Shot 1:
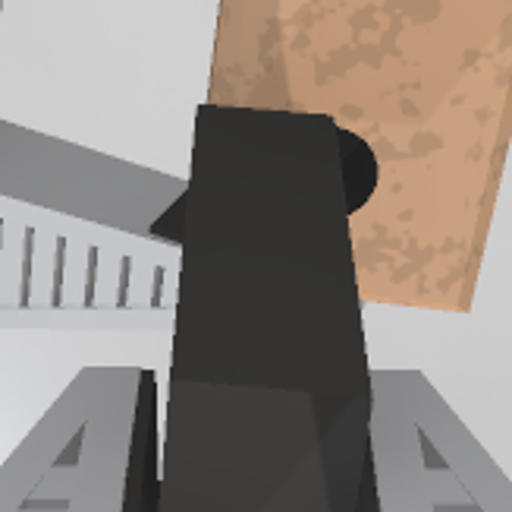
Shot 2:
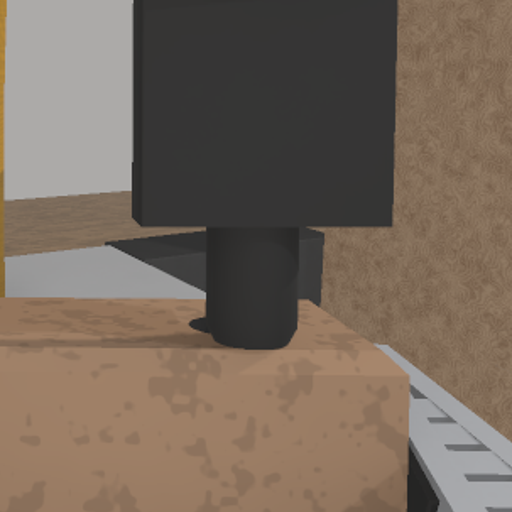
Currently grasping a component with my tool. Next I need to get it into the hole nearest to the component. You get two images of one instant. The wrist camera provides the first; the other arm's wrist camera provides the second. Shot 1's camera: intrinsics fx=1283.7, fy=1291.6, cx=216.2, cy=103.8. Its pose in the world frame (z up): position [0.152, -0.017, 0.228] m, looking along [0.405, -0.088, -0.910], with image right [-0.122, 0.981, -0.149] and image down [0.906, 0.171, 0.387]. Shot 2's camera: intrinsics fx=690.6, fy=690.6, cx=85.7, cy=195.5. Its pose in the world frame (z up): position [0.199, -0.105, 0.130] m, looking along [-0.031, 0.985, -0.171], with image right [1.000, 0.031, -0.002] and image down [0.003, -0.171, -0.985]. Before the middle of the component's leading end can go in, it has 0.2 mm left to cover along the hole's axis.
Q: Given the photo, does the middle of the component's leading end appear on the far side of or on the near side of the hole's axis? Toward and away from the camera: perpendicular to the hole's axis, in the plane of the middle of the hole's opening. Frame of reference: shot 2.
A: Near side
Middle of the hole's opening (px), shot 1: (325, 173)
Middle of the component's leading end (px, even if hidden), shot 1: (252, 170)
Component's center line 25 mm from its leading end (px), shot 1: (252, 290)
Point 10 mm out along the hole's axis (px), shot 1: (330, 217)
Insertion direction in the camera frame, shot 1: [0.03, -0.41, 0.91]
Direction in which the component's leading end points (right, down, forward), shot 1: [0.03, -0.41, 0.91]
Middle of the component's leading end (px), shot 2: (250, 340)
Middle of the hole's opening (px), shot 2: (233, 325)
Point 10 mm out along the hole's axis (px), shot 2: (234, 250)
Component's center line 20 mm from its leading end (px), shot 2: (252, 175)
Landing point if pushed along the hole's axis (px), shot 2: (250, 341)
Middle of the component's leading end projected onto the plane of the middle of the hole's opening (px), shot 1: (252, 169)

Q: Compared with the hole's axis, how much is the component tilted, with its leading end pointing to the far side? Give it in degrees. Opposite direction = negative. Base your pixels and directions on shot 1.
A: 0
